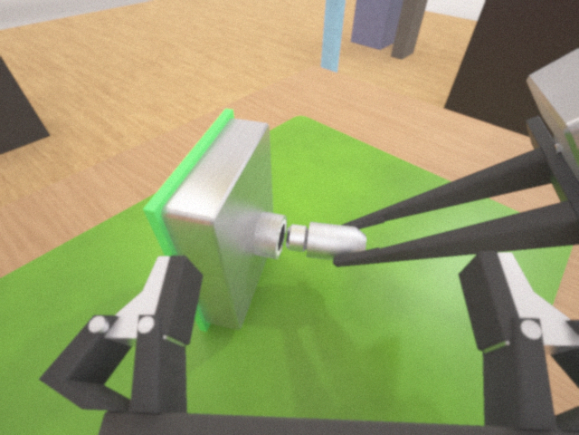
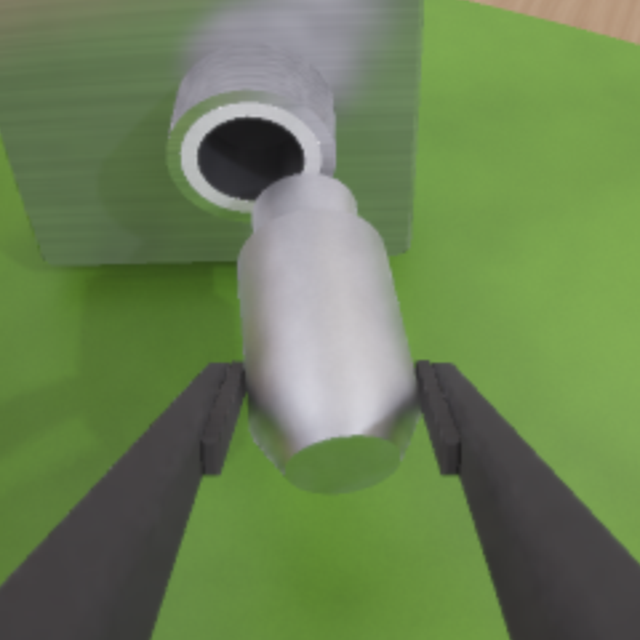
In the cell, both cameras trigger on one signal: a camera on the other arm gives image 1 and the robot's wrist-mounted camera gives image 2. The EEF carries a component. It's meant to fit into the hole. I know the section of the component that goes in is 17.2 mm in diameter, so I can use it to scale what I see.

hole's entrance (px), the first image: (281, 237)
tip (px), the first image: (287, 236)
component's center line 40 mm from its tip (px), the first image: (348, 244)
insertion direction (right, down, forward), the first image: [-0.97, -0.18, 0.15]
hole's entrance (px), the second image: (250, 160)
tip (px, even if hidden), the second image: (302, 203)
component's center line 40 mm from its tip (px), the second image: (333, 403)
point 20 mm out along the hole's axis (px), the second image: (244, 247)
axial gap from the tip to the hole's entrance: 1.6 mm
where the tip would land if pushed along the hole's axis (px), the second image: (302, 197)
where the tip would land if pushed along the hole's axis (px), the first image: (284, 236)
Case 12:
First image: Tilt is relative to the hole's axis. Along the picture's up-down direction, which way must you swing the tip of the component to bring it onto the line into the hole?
Upward
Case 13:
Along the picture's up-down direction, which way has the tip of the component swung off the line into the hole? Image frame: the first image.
Downward
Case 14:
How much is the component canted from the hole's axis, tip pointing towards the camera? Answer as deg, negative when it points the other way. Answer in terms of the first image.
4.0
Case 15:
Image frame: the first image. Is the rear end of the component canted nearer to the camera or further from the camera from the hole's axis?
further
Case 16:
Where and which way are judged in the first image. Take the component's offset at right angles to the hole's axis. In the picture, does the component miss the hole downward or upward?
It misses upward in the picture.
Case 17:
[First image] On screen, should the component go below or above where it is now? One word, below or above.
below
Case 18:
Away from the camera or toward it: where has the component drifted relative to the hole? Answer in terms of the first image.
Away from it
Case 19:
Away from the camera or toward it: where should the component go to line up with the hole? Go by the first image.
Toward it
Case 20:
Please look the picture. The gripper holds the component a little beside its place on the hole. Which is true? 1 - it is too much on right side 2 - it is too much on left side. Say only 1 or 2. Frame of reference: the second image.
1
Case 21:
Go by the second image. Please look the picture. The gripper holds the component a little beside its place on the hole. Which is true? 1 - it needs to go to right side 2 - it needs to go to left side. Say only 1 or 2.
2
